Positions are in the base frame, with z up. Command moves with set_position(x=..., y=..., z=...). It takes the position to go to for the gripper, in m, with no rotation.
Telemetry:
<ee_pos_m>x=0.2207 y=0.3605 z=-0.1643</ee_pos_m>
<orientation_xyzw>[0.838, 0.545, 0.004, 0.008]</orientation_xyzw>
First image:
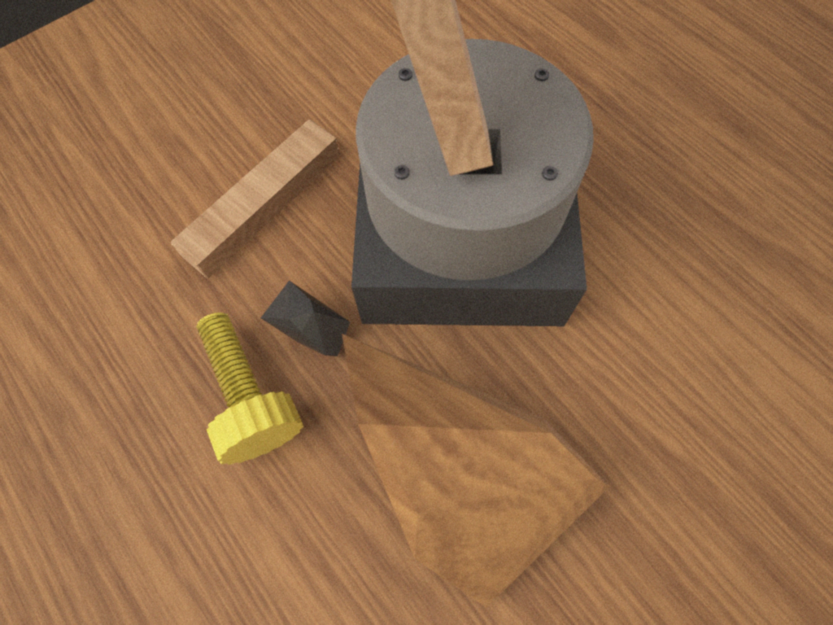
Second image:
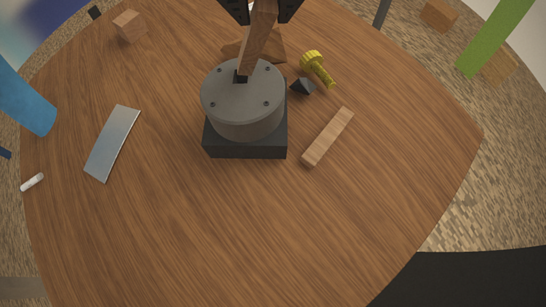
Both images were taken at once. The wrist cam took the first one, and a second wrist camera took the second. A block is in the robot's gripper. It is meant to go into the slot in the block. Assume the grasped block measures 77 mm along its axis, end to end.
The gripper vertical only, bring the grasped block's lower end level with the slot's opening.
set_position(x=0.2207, y=0.3605, z=-0.1697)
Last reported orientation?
[0.838, 0.545, 0.004, 0.008]
